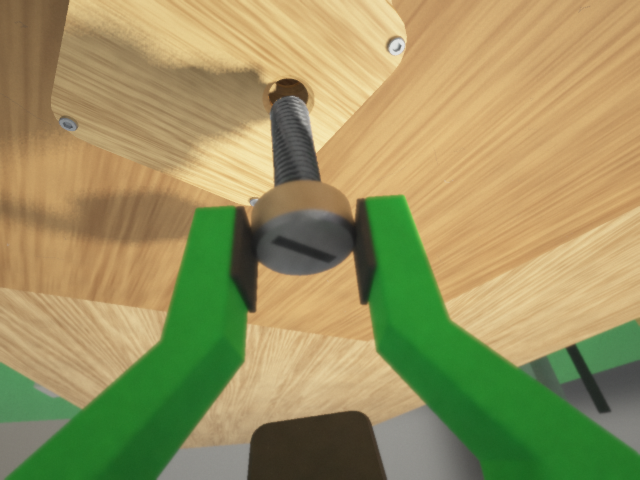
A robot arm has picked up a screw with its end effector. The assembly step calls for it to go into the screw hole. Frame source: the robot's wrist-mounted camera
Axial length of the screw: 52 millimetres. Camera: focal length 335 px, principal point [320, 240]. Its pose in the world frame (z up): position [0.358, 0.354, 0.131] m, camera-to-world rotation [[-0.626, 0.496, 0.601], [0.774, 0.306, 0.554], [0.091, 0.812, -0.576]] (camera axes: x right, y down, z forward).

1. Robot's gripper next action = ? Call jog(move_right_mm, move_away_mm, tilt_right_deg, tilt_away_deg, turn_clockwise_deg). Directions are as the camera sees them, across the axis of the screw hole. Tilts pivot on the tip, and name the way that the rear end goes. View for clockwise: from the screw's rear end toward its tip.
jog(0.1, 0.1, -2, 2, 0)
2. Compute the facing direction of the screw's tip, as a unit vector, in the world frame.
[0.05, 0.00, -1.00]
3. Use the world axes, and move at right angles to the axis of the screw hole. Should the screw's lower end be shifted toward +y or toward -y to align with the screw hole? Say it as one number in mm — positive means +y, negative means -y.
0.2
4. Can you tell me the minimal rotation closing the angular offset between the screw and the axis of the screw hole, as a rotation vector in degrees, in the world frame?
[0, 3, 0]
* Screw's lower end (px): [289, 113]
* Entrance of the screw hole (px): [288, 100]
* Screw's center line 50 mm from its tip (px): [304, 243]
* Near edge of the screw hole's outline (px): [287, 81]
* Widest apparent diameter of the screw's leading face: 38 px
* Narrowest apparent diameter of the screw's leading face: 34 px
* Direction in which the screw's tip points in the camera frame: [-0.12, -0.79, 0.60]
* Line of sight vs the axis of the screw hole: 32°
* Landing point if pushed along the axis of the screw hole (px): [288, 100]
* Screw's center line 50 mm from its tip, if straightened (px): [298, 248]
